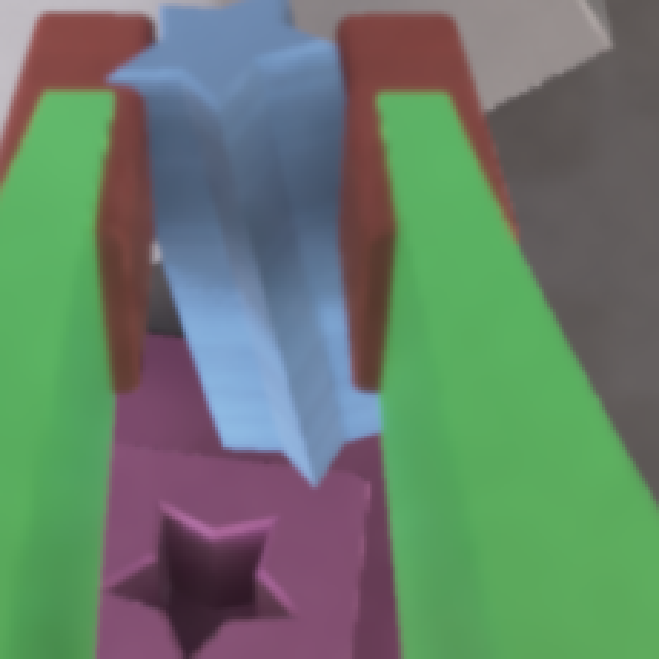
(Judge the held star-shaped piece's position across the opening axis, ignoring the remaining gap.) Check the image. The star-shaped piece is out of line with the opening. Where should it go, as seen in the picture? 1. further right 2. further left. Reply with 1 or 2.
2
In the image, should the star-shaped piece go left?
Yes
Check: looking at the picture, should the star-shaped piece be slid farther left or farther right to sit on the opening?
Farther left
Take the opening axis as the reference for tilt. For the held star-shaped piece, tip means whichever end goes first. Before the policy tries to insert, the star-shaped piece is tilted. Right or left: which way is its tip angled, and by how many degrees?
Right, 10.6 degrees
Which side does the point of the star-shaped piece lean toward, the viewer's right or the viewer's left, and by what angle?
The viewer's right, 10.6°
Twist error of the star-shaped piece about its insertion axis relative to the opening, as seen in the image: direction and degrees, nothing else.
counterclockwise 8.9°
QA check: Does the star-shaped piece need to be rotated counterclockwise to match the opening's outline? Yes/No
No
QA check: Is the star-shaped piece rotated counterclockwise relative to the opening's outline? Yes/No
Yes
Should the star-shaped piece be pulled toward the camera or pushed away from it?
pulled
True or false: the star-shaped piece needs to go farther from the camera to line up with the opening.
False
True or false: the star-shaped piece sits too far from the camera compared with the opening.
True
